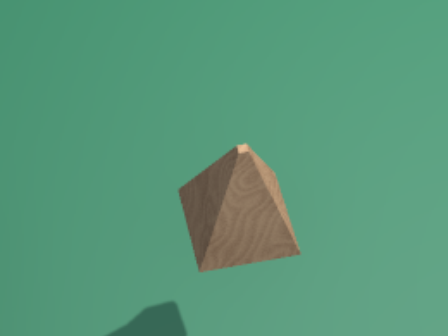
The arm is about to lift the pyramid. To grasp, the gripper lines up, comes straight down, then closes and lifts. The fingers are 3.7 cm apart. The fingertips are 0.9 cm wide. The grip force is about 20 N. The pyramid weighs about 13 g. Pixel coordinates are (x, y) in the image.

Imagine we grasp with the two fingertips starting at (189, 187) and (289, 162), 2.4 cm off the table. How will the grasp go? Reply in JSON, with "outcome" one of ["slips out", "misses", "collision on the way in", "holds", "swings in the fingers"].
{"outcome": "holds"}
